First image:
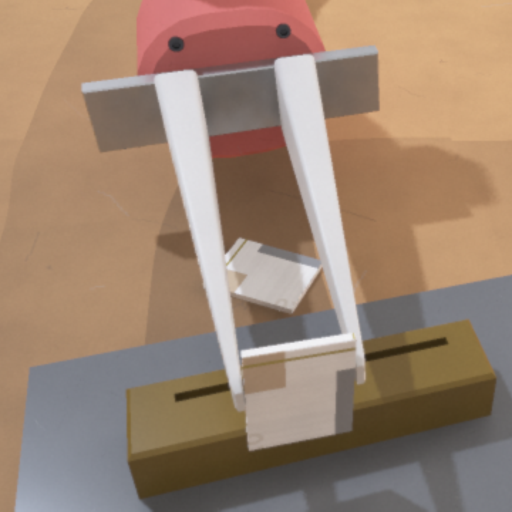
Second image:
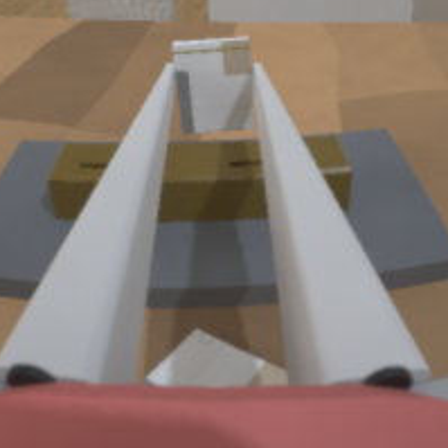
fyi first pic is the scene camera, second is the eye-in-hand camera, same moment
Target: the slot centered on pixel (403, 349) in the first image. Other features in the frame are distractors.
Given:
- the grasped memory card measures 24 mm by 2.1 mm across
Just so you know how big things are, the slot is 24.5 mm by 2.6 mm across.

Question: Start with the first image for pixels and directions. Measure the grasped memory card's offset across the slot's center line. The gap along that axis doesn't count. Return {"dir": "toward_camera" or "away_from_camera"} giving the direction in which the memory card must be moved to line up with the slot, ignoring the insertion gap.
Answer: {"dir": "away_from_camera"}

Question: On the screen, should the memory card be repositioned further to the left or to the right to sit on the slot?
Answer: It should be repositioned further to the right.

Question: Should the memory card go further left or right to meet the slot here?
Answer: right

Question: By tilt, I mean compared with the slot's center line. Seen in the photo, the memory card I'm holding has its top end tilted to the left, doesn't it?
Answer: No

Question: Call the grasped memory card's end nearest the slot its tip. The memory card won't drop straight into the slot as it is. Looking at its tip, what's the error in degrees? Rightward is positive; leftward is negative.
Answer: -2°
